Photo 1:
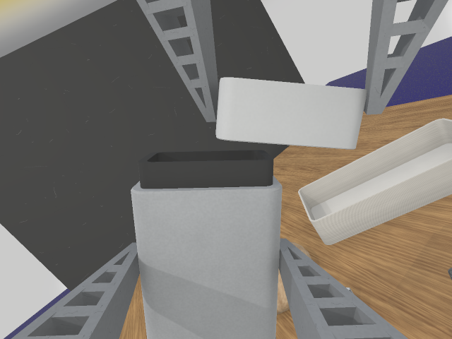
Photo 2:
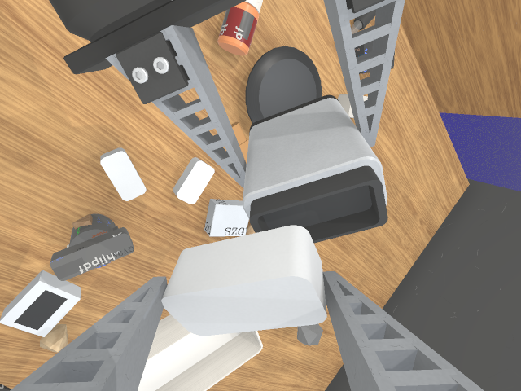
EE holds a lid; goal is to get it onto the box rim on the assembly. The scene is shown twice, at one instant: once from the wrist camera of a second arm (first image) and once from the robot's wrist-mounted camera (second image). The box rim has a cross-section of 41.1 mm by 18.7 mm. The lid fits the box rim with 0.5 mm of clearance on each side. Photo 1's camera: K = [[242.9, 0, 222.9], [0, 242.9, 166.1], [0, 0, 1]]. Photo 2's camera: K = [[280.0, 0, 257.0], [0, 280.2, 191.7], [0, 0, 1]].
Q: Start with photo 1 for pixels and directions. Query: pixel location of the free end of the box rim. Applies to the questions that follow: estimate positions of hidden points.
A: (207, 155)
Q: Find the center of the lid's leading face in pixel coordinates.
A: (280, 140)
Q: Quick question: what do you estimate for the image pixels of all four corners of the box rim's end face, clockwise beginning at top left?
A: (135, 163), (151, 151), (263, 149), (275, 160)
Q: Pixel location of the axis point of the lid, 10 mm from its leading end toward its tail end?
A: (284, 111)
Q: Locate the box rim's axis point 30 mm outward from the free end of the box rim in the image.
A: (204, 57)
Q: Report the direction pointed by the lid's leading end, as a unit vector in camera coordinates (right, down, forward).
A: [-0.08, 0.97, 0.23]
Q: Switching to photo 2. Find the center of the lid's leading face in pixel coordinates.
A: (249, 260)
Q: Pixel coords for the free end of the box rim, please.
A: (318, 220)
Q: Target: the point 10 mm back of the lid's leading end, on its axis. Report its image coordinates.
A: (245, 285)
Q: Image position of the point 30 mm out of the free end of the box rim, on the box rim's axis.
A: (338, 307)
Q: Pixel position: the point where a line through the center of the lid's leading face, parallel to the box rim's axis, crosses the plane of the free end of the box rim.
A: (249, 251)
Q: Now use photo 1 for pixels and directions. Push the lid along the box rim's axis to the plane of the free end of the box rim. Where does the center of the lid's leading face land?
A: (279, 151)
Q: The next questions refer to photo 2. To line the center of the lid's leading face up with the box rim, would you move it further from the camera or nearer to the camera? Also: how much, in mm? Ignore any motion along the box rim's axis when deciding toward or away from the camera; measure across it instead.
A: 12.1 mm nearer
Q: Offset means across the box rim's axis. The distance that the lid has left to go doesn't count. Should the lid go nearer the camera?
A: Yes
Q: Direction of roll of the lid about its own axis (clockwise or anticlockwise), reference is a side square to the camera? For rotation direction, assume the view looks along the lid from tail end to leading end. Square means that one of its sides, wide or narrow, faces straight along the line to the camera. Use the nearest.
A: Anticlockwise
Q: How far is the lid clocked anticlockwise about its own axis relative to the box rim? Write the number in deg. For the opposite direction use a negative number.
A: 1
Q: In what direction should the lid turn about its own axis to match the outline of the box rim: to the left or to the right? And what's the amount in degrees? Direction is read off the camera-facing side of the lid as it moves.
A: 1 degree right
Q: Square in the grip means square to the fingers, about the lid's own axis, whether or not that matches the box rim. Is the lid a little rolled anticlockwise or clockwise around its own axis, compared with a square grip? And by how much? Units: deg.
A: 22 degrees anticlockwise
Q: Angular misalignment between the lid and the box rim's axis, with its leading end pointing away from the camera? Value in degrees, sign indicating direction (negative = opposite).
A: -1
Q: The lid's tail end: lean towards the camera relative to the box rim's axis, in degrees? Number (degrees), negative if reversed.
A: -1
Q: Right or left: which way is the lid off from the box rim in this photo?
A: It's off to the left.
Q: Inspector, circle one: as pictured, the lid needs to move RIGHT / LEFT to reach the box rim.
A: Right
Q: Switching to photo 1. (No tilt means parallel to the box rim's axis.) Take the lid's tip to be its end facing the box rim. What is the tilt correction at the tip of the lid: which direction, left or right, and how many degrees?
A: Right, 5°
